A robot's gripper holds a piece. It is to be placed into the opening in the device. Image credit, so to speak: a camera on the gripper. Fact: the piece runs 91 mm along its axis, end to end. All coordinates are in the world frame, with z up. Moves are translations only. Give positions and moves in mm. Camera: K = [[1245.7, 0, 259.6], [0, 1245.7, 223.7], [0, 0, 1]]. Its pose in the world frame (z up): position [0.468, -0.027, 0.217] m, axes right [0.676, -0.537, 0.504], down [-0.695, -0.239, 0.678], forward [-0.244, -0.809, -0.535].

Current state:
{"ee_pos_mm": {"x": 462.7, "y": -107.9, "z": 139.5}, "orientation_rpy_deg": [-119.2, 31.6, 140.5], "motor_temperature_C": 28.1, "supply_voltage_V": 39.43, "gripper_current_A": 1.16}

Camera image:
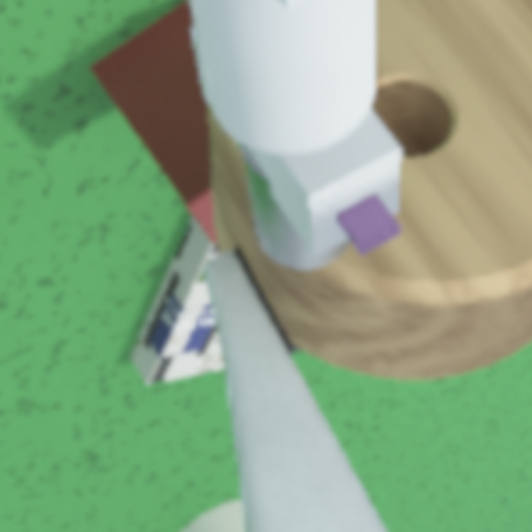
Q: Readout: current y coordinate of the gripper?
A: -107.9
